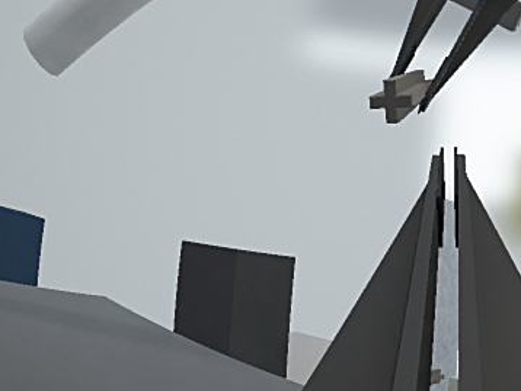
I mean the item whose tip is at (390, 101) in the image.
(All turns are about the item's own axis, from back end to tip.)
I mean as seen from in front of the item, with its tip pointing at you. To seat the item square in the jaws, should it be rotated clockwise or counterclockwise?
Clockwise

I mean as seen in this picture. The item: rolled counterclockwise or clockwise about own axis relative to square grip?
Counterclockwise

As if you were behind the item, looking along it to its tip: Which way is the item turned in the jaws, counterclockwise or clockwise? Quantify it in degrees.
29 deg clockwise
